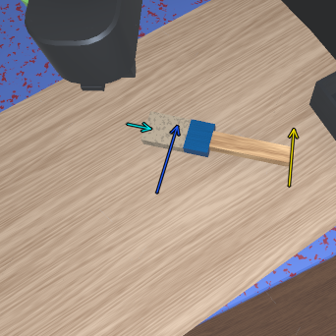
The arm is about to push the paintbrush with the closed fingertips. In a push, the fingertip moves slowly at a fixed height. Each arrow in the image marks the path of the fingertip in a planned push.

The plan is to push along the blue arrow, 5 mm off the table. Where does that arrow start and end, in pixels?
From (157, 192) to (177, 126)

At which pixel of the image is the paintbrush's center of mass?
(210, 140)

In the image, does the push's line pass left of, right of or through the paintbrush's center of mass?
Left of it

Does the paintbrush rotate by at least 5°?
Yes
